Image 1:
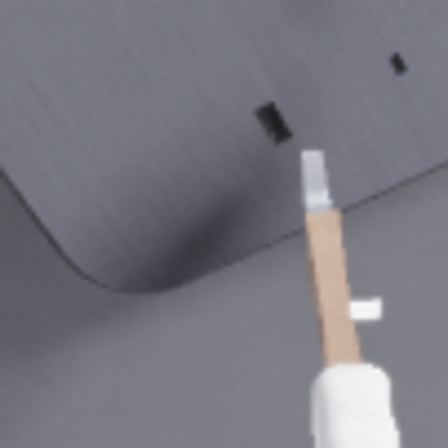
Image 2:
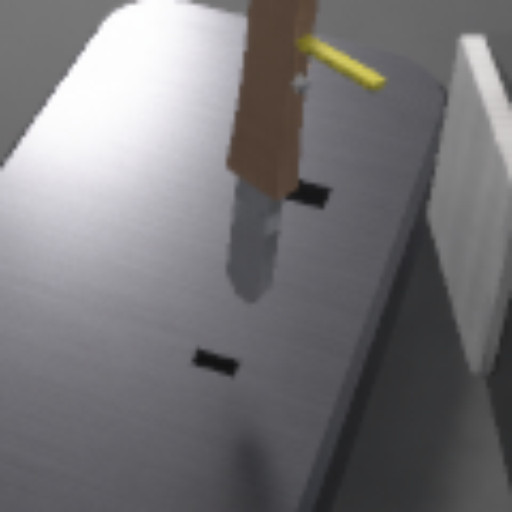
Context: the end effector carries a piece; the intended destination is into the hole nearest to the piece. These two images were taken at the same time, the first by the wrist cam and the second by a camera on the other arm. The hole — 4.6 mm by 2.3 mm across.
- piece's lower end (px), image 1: x=310, y=160
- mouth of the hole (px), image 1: x=273, y=124
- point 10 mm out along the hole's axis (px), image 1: x=276, y=175
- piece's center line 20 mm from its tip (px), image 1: x=327, y=270
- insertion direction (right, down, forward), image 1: [-0.07, -0.70, 0.71]
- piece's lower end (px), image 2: x=246, y=297
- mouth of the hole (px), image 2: x=215, y=362
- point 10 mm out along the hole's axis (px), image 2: x=222, y=291
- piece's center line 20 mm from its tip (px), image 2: x=266, y=136
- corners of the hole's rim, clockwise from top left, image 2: x=197, y=347, x=241, y=361, x=234, y=377, x=190, y=363
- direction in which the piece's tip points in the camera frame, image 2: [-0.02, 0.83, 0.55]
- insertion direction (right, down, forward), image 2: [0.00, 0.81, 0.59]
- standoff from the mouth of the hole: 7 mm
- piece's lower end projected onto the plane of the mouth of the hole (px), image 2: x=241, y=346
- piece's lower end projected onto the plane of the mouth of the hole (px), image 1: x=307, y=124
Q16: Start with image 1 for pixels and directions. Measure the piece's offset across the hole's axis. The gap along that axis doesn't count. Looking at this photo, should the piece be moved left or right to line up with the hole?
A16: It should be moved left.
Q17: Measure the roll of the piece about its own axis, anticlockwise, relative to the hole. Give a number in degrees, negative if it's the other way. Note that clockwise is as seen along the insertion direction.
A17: -26
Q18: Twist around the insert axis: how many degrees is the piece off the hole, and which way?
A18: 26°, clockwise
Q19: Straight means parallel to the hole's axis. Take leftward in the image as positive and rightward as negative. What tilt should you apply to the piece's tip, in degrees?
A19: -2°
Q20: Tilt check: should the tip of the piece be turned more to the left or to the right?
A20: right
